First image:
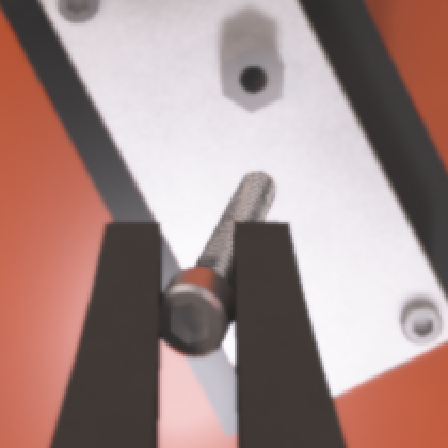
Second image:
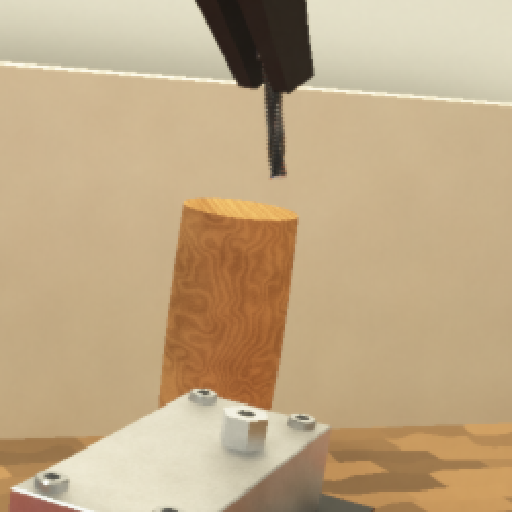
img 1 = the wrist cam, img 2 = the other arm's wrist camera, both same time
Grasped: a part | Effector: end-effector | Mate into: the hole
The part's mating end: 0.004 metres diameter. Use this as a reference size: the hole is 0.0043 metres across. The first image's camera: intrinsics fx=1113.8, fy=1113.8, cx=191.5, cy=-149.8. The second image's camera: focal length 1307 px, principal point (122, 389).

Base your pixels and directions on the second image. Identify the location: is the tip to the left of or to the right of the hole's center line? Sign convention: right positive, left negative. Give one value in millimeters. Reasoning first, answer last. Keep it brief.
Tip at (278, 178), hole at (246, 413)
Gap along the axis ≈ 50.1 mm
Pushed straight in, it lands at (246, 405)
Its miss has a component of 1.2 px left
Scale that way ≈ 4.62 px/mm
Offset = 1.2 / 4.62 = 0.3 mm
Answer: -0.3

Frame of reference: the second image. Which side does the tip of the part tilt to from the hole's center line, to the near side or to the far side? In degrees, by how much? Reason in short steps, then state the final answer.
If it were straight, the part would be seen about 82° from end-on
It's seen about 94° from end-on
Its back end leans 94 - 82 = 12° to the far side, so its tip points to the near side
Answer: near side, 12°

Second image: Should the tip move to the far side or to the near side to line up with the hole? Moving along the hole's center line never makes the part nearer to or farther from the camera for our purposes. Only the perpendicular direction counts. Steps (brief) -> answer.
The second image: tip at (278, 178), hole at (246, 413)
The first image: tip at (258, 187), hole at (253, 79)
Let g be the gap along the axis, d the offset away from the second image's camera, and s the offset to the right in the second image
s ≈ -0.3 mm
In the second image it looks 49.3 mm out along the axis: 0.95 g + 0.31 d = 49.3
In the first image it looks 10.8 mm out along the axis: 0.3 g - 0.83 d - 0.47 s = 10.8
Solving: g = 50.2 mm, d = 5.3 mm
Answer: near side

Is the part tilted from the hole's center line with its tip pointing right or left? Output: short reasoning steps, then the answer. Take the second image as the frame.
Tip at (278, 178)
10 mm back along its center line: (275, 130)
If it were straight, that would be at (285, 130)
The difference has a component of 9.9 px left
At about 4.86 px/mm, that's 9.9 / 4.86 = 2.0 mm
Its back end leans asin(2.0 / 10) = 12° that way, so its tip points right
Answer: right
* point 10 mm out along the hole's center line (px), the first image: (260, 100)
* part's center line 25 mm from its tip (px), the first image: (200, 302)
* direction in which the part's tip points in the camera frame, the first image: [0.25, -0.09, 0.96]
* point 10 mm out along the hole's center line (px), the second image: (252, 369)
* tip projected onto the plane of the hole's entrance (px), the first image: (226, 57)
